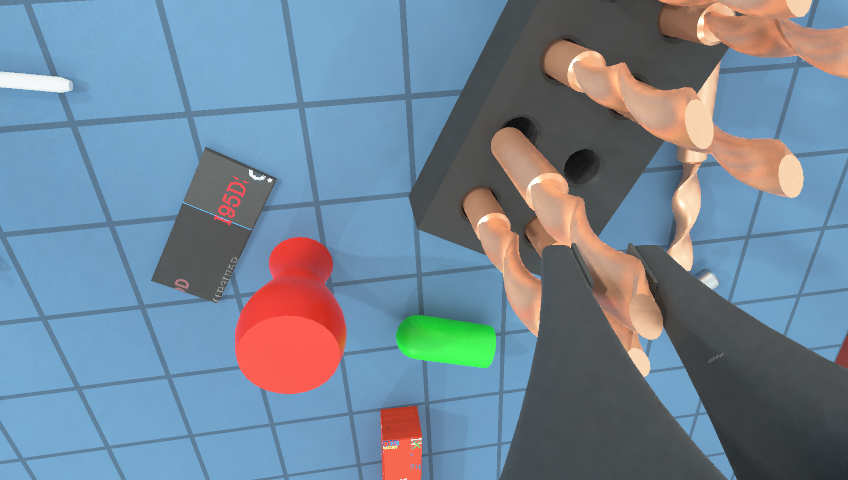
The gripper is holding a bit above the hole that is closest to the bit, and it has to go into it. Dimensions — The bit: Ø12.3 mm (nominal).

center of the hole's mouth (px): (519, 137)
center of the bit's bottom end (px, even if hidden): (507, 143)
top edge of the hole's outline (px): (521, 118)
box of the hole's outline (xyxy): [500, 118, 538, 156]
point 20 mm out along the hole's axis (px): (537, 156)
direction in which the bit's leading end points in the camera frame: [-0.11, -0.48, 0.87]
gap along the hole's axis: 1.8 mm
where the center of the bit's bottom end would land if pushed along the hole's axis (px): (505, 141)
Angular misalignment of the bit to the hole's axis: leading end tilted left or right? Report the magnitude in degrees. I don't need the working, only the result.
right, 1°
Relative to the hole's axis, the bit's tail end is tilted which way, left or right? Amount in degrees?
left, 1°
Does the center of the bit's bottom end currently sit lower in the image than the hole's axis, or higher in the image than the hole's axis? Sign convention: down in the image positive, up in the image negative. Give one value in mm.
+1.3
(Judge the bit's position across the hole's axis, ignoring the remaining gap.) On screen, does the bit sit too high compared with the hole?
No
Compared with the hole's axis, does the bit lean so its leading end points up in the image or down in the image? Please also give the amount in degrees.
0°
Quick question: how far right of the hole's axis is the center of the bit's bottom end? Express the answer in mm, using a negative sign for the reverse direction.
-5.0
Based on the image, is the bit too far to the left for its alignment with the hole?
Yes
